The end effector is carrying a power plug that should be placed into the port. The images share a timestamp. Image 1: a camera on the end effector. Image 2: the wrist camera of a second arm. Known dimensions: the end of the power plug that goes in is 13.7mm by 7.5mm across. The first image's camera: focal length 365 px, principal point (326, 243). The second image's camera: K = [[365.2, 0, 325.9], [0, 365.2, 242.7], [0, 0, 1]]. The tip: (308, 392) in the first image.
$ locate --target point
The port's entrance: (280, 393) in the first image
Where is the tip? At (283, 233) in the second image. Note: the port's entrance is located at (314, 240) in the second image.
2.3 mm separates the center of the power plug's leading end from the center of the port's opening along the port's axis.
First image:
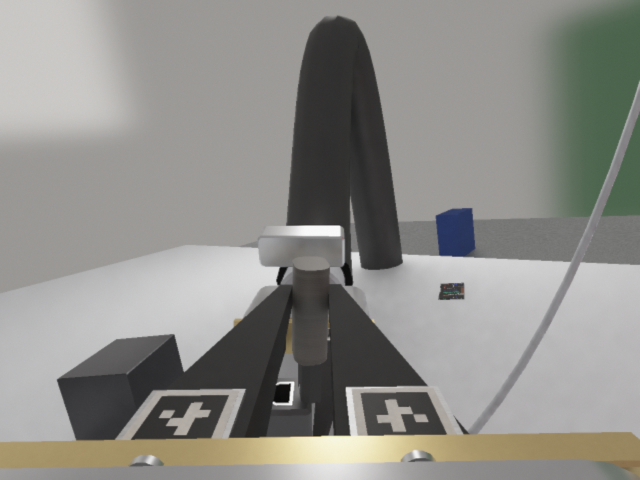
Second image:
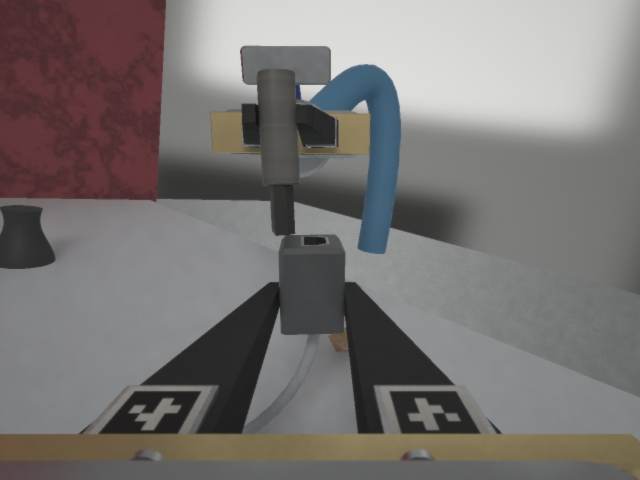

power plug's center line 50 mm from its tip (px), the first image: (310, 279)
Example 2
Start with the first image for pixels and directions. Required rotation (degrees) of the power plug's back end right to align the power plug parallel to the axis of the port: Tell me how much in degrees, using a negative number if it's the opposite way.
-1
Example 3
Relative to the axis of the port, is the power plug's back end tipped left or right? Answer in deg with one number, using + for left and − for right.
-1
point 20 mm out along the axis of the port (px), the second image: (314, 186)
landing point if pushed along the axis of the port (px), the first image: (308, 397)
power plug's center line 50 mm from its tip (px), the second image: (276, 95)
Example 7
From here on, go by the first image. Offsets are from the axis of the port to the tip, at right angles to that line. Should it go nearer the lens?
No
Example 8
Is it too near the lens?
Yes
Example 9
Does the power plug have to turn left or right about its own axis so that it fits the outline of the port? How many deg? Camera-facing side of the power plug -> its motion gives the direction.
left, 10°
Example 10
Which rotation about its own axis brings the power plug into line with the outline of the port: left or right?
left
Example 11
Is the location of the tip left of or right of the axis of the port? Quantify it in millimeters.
right, 11.5 mm
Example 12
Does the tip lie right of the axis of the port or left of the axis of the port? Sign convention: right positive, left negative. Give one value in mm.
11.5
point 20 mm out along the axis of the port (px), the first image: (279, 349)
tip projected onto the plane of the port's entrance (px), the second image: (283, 238)
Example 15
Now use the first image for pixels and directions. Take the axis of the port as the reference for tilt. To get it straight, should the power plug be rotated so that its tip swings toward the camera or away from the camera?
Toward the camera
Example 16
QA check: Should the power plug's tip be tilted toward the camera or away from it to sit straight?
The tip should be tilted 4° toward the camera.
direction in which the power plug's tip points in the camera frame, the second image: [0.03, 0.99, 0.16]
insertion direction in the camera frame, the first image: [0.00, 0.98, 0.19]
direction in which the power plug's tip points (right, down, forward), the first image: [-0.03, 0.97, 0.26]
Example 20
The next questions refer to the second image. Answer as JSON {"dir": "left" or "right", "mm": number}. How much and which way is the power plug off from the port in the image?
{"dir": "left", "mm": 11.8}
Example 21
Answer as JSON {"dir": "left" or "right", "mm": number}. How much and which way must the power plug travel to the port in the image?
{"dir": "right", "mm": 11.8}
